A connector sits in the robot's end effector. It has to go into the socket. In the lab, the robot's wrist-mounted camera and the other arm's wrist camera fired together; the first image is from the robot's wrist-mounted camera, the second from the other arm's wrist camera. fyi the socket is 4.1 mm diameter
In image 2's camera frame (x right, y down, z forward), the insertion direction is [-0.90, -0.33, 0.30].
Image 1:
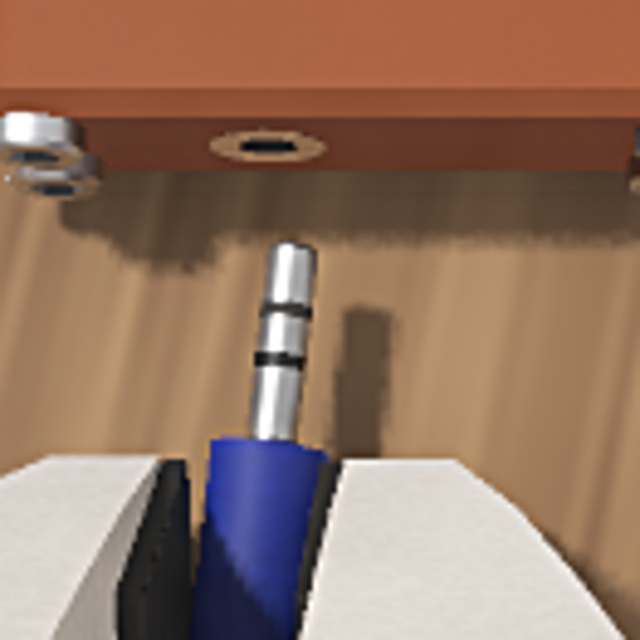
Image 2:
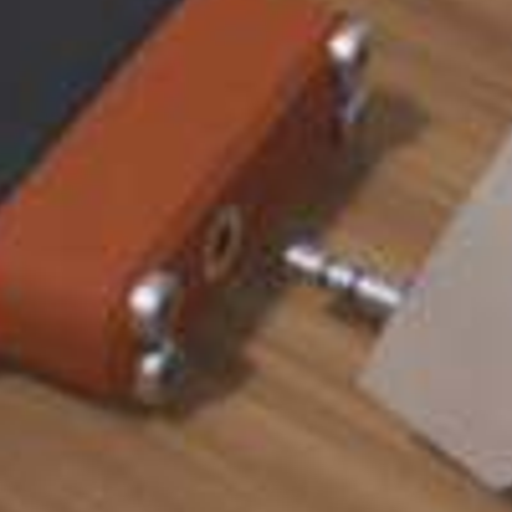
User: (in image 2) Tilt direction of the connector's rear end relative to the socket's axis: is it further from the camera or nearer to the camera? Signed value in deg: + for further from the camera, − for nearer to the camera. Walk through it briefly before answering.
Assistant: Tip at [290, 256]
10 mm back along its center line: [374, 292]
If it were straight, that would be at [379, 286]
The difference has a component of 2.0 px nearer to the camera
At about 2.93 px/mm, that's 2.0 / 2.93 = 0.7 mm
Its rear end leans asin(0.7 / 10) = 4° that way, so its tip points further from the camera
=> -4
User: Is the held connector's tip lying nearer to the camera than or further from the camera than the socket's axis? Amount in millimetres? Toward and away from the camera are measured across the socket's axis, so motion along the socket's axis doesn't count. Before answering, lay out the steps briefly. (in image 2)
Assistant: Image 2: tip at [290, 256], socket at [222, 242]
Image 1: tip at [294, 245], socket at [267, 146]
Let g be the gap along the axis, d the offset away from image 2's camera, and s the offset downward in image 2
s ≈ -0.9 mm
In image 2 it looks 7.0 mm out along the axis: 0.93 g + 0.36 d = 7.0
In image 1 it looks 1.9 mm across the axis (right is positive): 0.76 d - 0.66 s = 1.9
Solving: g = 6.9 mm, d = 1.7 mm
=> 1.7 mm further
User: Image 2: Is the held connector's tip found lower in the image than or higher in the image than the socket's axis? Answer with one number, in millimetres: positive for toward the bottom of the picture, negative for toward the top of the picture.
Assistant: -0.9
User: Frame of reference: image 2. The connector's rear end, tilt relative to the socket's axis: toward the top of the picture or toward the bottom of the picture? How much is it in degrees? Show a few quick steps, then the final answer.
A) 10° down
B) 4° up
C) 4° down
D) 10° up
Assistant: Tip at [290, 256]
10 mm back along its center line: [374, 292]
If it were straight, that would be at [379, 286]
The difference has a component of 6.9 px toward the bottom of the picture
At about 9.97 px/mm, that's 6.9 / 9.97 = 0.7 mm
Its rear end leans asin(0.7 / 10) = 4° that way, so its tip points toward the top of the picture
=> C
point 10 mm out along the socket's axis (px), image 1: [264, 289]
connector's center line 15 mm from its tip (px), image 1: [268, 463]
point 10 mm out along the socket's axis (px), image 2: [310, 272]
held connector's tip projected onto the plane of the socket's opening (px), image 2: [231, 235]
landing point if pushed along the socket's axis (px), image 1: [296, 148]
